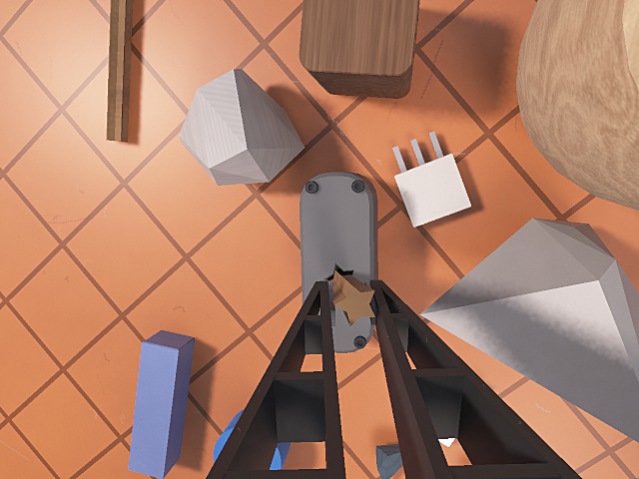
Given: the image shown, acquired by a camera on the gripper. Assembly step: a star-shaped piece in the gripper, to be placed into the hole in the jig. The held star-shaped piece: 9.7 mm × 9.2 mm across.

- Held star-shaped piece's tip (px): [339, 282]
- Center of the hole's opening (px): [341, 279]
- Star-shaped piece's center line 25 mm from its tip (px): [343, 287]
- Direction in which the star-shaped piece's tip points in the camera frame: [-0.01, 0.02, 1.00]
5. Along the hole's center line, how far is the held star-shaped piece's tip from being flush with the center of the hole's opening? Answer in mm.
Hard to tell from nearly end-on: roughly 0 to 8 mm. A look from the side would settle it.
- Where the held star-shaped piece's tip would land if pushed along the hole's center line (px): [341, 280]
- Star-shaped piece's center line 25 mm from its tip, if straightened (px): [330, 299]
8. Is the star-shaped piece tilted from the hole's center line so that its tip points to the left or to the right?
Left
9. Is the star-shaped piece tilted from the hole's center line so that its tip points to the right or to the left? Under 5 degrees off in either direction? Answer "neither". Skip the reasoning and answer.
Left
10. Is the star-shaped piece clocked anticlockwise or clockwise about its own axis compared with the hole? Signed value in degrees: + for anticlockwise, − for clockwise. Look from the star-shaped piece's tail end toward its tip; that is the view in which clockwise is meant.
0.6
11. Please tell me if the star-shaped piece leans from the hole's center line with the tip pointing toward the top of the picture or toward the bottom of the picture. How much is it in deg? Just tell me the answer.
9.0 degrees down
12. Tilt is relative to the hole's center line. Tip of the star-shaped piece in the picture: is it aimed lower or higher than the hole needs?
lower
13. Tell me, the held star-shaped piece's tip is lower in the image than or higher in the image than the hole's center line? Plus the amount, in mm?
0 mm
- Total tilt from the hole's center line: 13.6 degrees
